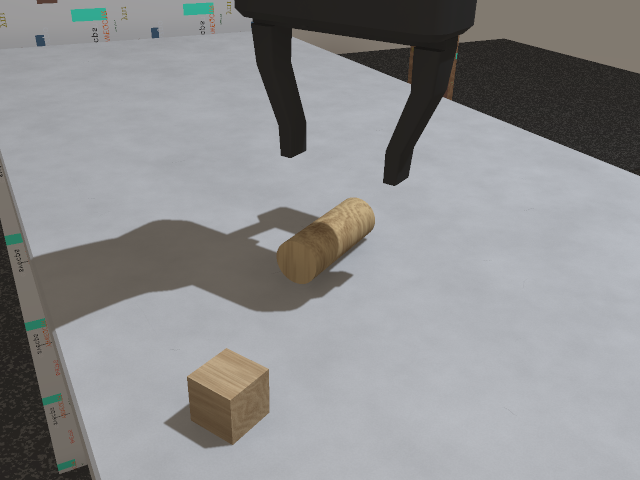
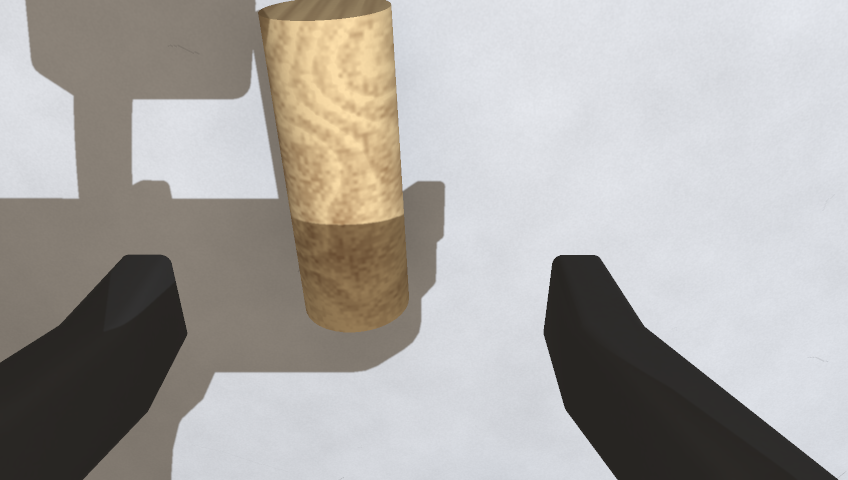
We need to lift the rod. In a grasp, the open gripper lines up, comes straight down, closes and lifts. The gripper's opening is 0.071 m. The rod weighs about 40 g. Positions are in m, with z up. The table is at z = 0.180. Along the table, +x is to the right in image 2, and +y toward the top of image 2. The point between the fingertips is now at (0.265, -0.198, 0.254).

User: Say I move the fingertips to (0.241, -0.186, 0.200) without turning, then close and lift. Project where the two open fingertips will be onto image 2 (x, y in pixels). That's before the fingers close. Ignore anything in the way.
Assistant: (145, 141) and (421, 142)

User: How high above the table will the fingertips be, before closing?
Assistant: 0.020 m

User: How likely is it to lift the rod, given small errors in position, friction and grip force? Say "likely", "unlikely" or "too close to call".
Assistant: too close to call

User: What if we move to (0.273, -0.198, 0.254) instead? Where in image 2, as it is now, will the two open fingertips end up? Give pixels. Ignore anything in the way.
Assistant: (220, 298) and (587, 298)

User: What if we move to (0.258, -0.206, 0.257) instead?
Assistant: (148, 342) and (510, 342)
